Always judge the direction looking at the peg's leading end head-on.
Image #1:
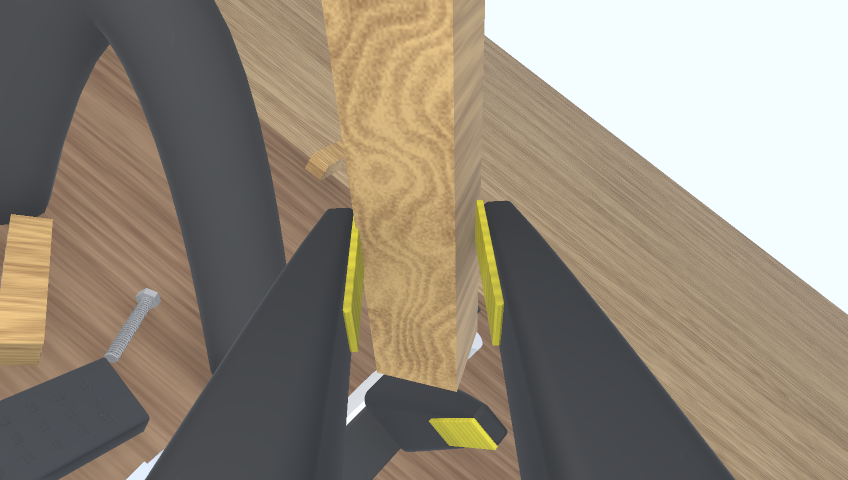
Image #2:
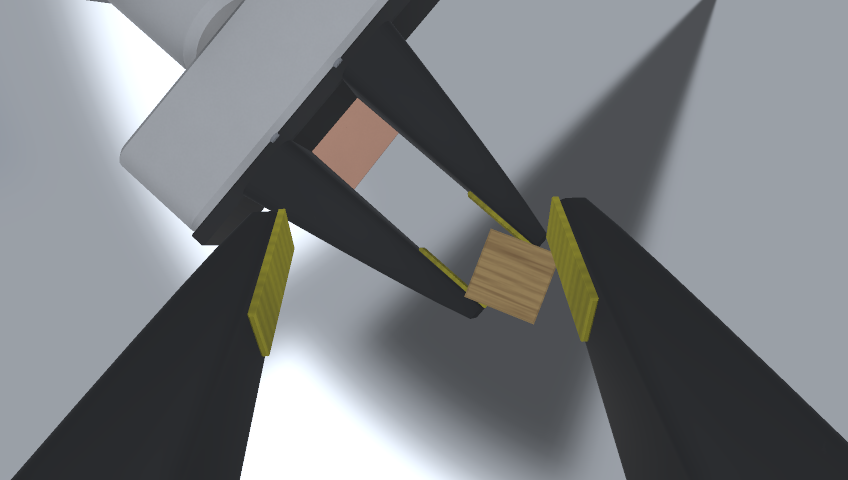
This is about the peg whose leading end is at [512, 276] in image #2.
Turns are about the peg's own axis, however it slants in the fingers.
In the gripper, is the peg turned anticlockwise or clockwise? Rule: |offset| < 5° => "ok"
Anticlockwise

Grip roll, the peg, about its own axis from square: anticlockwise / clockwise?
Anticlockwise
